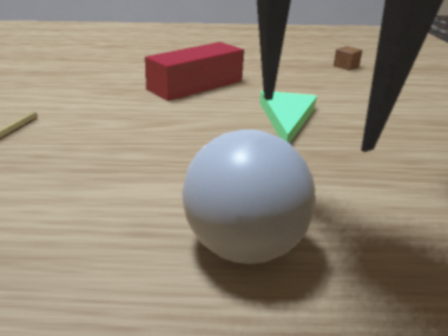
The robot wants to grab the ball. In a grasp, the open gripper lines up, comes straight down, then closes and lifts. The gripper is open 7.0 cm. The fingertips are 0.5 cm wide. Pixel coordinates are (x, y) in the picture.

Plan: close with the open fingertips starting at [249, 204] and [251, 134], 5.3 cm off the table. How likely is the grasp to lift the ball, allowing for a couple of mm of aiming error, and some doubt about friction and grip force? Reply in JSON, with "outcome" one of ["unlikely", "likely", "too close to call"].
{"outcome": "too close to call"}
